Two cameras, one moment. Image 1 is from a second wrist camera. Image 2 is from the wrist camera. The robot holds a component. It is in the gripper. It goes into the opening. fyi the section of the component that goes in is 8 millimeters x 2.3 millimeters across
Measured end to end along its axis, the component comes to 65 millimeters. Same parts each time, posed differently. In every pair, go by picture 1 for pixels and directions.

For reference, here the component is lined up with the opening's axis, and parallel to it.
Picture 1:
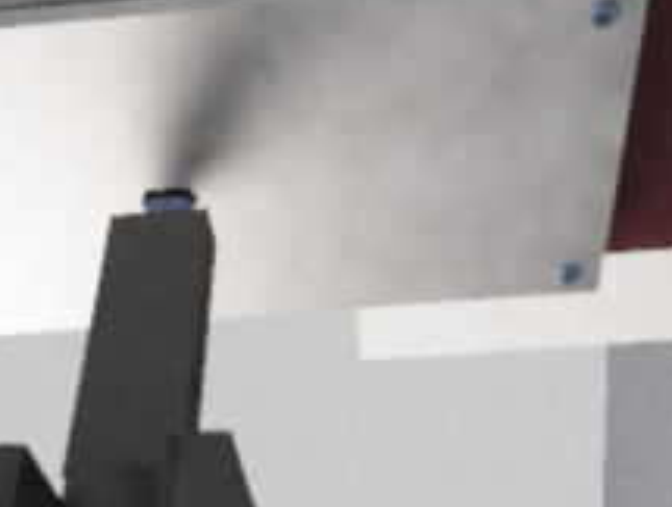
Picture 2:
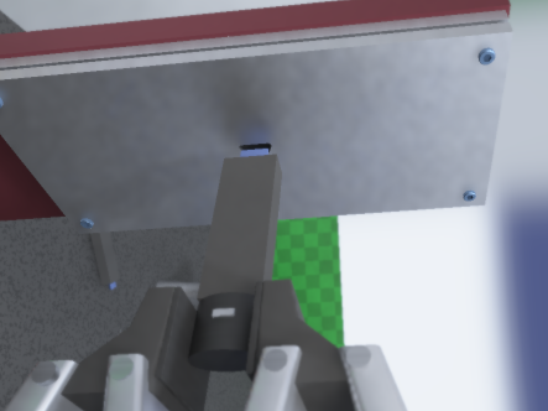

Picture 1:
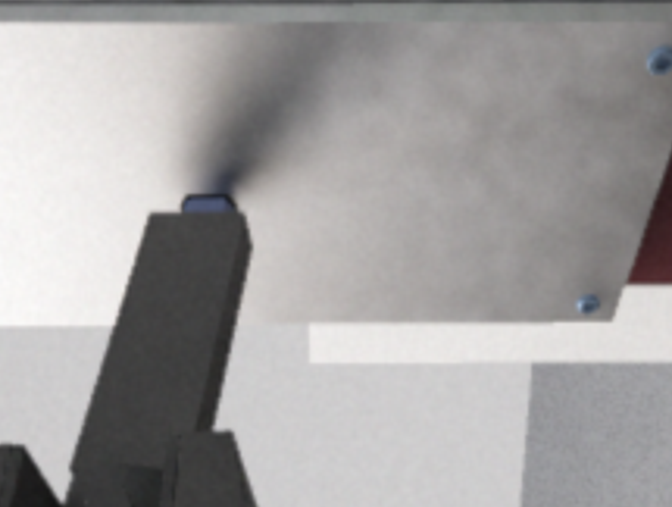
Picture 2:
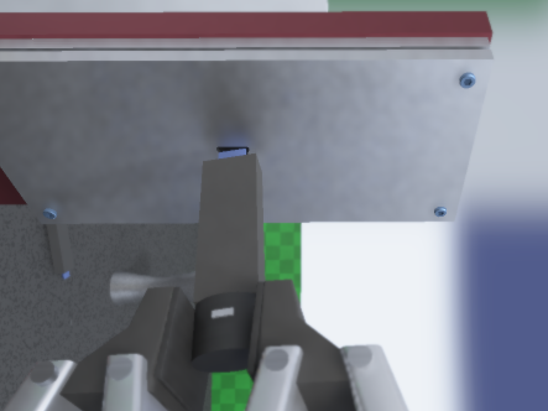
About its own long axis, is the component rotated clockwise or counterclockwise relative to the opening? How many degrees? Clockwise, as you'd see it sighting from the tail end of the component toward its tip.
6° counterclockwise

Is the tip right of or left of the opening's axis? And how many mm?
0.0 mm

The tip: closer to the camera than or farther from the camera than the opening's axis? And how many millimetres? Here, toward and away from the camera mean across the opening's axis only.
0.1 mm closer

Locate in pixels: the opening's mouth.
[208, 203]

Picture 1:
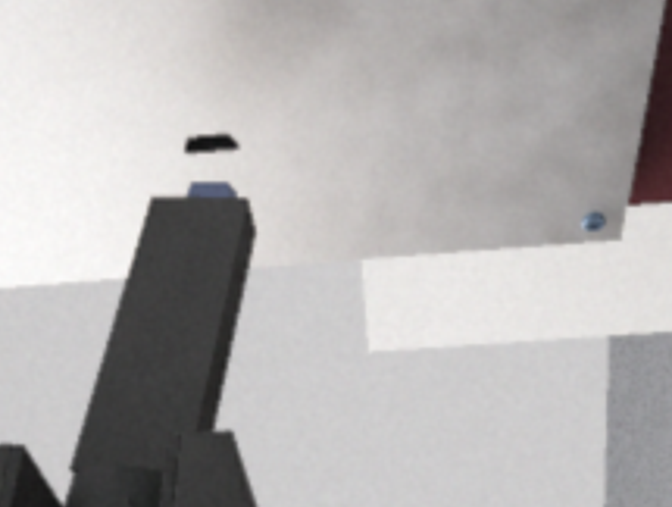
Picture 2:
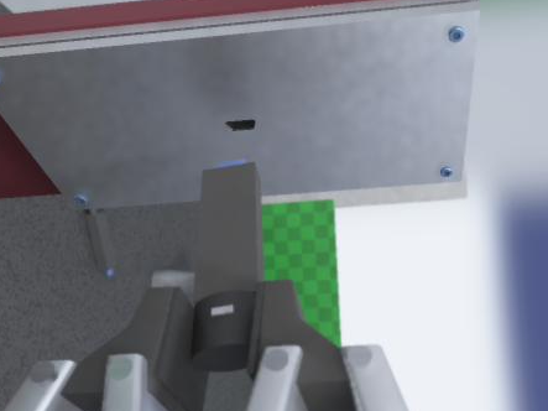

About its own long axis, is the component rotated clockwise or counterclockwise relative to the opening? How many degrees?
0°

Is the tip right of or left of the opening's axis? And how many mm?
0.9 mm right

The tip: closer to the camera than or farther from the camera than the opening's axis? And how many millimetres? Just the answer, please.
2.9 mm closer

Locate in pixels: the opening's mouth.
[210, 143]
